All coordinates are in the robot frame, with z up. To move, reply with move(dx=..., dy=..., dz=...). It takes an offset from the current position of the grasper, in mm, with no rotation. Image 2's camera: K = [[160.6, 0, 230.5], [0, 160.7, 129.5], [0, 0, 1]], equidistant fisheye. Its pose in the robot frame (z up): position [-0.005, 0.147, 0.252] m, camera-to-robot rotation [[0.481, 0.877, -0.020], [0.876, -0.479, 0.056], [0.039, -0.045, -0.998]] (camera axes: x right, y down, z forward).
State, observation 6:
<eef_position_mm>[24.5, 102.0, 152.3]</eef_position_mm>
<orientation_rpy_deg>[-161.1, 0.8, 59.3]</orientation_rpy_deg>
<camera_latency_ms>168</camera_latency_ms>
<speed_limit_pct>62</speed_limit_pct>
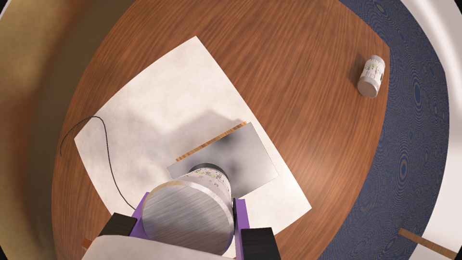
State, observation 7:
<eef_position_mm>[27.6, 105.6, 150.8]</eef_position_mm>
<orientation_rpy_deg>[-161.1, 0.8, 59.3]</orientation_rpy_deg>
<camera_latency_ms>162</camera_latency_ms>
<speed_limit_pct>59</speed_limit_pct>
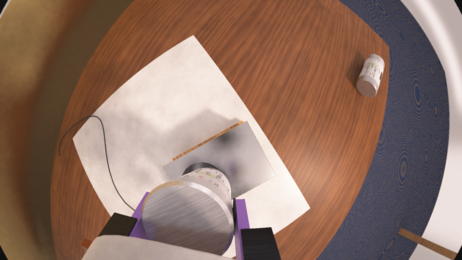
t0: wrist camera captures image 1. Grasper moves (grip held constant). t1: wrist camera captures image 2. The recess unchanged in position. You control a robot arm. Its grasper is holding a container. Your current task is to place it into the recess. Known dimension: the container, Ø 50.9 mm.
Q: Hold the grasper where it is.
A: move(dx=0.0, dy=0.0, dz=0.0)
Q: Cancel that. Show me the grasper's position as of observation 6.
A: [24.5, 102.0, 152.3]
